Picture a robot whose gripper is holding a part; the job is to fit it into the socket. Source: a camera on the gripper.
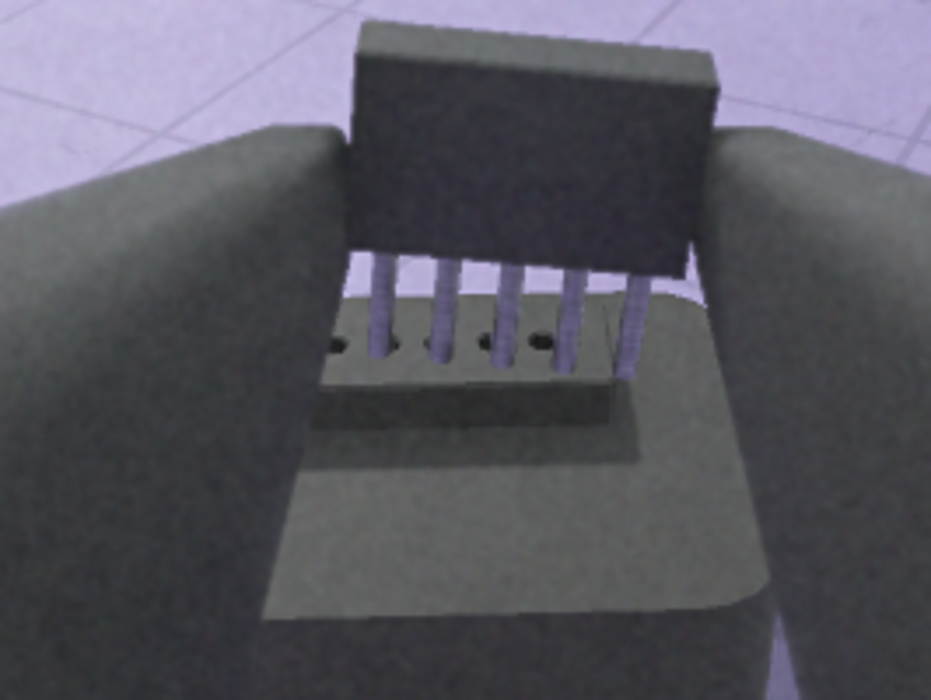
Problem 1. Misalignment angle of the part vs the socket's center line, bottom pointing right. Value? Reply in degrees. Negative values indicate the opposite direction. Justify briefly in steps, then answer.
Bottom at (501, 361)
20 mm back along its center line: (526, 148)
If it were straight, that would be at (500, 151)
The difference has a component of 26.7 px right
At about 13.19 px/mm, that's 26.7 / 13.19 = 2.0 mm
Its top leans asin(2.0 / 20) = 6° that way, so its bottom points left
=> -6
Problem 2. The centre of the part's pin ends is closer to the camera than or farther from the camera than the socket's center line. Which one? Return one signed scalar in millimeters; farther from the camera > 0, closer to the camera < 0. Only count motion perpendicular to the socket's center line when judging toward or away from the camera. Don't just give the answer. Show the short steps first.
Bottom at (501, 361), socket at (438, 342)
Gap along the axis ≈ 12.1 mm
Pushed straight in, it lands at (502, 472)
Its miss has a component of 130.9 px closer to the camera
Scale that way ≈ 6.92 px/mm
Offset = 130.9 / 6.92 = 18.9 mm
=> -18.9
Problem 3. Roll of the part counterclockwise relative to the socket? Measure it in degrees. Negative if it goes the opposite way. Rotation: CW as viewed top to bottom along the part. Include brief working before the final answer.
Across its bottom, its midline runs from (367, 350) to (635, 373)
Matched to the socket, that would run from (367, 353) to (634, 370)
So it's rolled about 2° clockwise
=> -2
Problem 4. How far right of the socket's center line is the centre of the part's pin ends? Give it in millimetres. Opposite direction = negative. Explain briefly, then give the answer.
Bottom at (501, 361), socket at (438, 342)
Gap along the axis ≈ 12.1 mm
Pushed straight in, it lands at (502, 472)
Its miss has a component of 60.9 px right
Scale that way ≈ 10.85 px/mm
Offset = 60.9 / 10.85 = 5.6 mm
=> 5.6
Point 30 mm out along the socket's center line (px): (428, 65)
